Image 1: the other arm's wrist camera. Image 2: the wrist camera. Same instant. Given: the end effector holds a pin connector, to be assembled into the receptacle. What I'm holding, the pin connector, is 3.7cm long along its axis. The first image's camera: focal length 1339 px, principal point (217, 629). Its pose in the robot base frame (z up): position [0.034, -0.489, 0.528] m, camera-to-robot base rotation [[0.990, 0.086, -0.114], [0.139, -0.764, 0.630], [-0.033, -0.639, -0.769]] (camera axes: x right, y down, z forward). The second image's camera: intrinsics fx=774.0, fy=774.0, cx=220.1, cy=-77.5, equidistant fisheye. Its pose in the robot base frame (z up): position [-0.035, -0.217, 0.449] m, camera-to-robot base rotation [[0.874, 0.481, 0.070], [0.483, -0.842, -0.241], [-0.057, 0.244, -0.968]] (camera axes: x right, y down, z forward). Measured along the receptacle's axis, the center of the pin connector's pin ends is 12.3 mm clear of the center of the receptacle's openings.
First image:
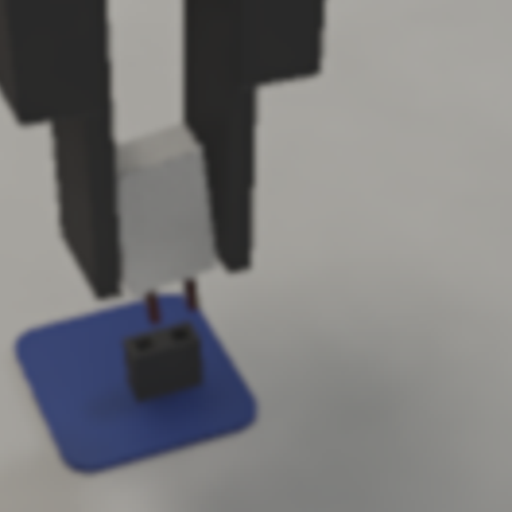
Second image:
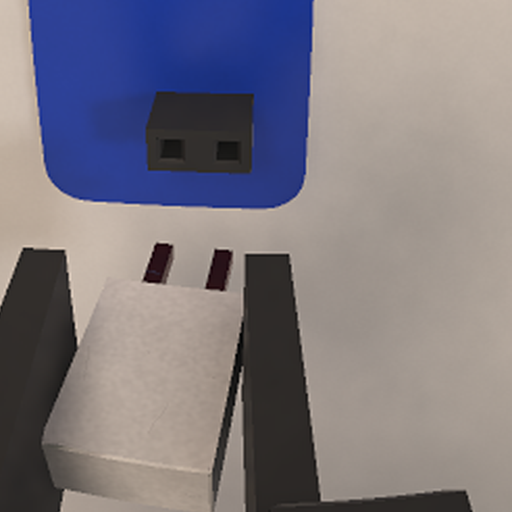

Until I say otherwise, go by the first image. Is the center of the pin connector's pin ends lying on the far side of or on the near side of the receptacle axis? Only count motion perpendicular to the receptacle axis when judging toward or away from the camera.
Near side

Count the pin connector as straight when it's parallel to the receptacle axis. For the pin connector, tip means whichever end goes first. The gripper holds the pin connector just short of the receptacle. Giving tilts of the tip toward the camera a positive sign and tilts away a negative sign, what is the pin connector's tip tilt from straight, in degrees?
-4.8°

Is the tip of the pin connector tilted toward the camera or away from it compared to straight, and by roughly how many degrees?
Away from the camera, 4.8°

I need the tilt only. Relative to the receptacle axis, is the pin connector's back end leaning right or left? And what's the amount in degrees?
4.4° left

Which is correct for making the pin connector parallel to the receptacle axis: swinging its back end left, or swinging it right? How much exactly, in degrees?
4.4° right

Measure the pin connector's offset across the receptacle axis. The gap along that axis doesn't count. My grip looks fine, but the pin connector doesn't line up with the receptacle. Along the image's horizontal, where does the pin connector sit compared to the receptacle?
To the right of it.

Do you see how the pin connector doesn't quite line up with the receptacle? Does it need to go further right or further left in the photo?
It needs to go further left.

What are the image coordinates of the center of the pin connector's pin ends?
(174, 313)

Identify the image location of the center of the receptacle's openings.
(161, 338)

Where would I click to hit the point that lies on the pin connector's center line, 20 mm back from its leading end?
(159, 230)

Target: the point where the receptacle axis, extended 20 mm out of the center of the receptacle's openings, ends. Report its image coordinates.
(155, 255)

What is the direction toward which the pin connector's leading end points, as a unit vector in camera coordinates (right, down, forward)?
[0.10, 0.57, 0.82]

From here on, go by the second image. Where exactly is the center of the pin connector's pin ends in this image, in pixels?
(194, 253)

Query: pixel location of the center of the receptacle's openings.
(198, 151)

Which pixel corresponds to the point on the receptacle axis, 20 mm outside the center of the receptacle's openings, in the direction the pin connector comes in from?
(185, 236)

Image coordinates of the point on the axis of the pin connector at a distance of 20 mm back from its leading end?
(162, 363)

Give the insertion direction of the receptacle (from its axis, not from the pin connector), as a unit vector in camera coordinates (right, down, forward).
[0.06, -0.24, 0.97]

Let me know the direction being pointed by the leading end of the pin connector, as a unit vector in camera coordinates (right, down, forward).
[0.15, -0.30, 0.94]

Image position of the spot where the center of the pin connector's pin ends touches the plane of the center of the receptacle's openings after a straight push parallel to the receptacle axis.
(201, 202)

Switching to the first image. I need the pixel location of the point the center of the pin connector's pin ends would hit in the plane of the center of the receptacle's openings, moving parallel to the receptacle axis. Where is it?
(177, 363)
